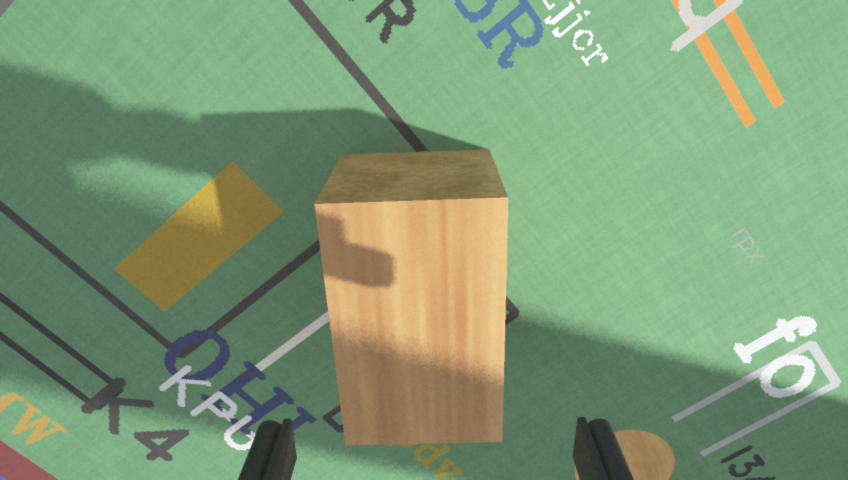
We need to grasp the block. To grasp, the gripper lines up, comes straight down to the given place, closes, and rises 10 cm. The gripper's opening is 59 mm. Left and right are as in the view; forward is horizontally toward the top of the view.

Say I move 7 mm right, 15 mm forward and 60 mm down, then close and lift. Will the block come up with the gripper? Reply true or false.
false

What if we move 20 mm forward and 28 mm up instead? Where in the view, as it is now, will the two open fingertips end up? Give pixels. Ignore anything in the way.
(240, 473) and (634, 472)

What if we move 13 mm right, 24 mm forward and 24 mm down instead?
(365, 285) and (619, 283)

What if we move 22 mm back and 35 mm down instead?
(329, 408) and (536, 406)

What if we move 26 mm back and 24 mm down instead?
(323, 446) and (542, 445)

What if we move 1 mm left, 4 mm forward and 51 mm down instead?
(329, 299) and (530, 297)

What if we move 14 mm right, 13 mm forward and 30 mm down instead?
(372, 311) and (608, 309)
